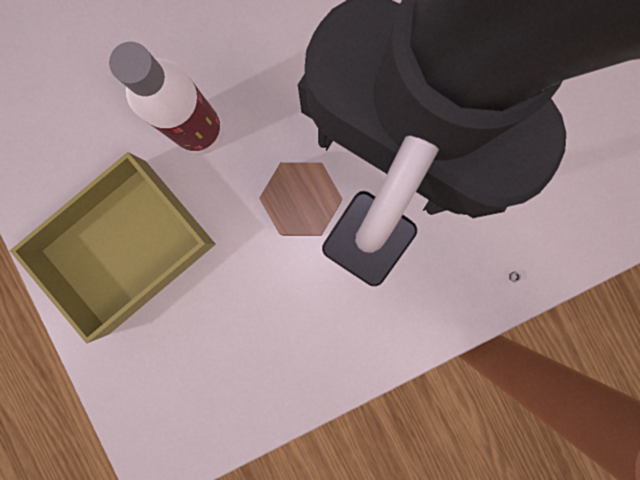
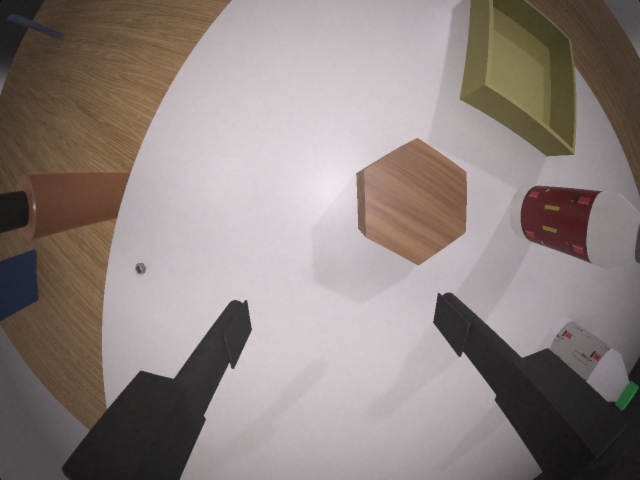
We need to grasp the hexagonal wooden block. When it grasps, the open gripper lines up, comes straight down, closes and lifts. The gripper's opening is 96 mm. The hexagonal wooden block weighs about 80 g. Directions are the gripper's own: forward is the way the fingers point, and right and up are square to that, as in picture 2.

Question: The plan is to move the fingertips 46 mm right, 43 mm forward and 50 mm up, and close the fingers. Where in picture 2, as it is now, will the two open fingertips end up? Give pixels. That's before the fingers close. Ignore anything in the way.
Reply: (335, 205) and (471, 205)

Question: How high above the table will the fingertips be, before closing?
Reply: 25 mm

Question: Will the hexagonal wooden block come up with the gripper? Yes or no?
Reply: Yes
